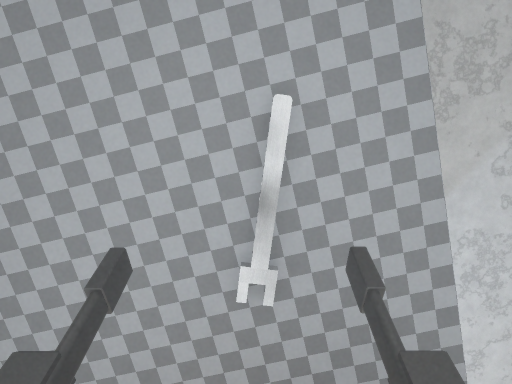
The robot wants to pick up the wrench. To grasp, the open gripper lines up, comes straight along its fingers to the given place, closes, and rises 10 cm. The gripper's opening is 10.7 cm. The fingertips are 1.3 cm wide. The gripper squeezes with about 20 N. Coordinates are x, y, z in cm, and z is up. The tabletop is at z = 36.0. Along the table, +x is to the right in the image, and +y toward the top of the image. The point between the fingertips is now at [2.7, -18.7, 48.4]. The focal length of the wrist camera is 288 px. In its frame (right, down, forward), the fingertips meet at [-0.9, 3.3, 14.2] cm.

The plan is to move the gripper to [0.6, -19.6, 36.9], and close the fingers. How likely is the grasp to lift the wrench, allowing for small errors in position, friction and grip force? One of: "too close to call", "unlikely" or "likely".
too close to call

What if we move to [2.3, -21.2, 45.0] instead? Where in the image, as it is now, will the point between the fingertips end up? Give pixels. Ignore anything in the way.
[235, 275]

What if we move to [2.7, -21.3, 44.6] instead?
[242, 272]
